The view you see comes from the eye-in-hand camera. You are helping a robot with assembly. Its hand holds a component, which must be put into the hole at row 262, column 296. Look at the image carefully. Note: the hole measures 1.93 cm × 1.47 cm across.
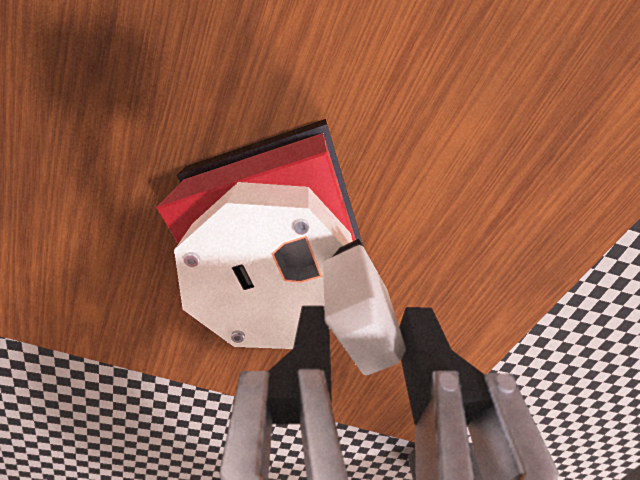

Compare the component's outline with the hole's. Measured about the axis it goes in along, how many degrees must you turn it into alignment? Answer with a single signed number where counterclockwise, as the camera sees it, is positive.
-11 degrees
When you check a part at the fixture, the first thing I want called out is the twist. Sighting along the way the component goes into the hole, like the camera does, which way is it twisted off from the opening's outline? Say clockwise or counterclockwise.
counterclockwise
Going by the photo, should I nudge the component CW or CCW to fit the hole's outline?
Nudge it 11° CW.
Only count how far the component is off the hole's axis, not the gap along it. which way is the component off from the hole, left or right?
right
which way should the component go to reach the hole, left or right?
left
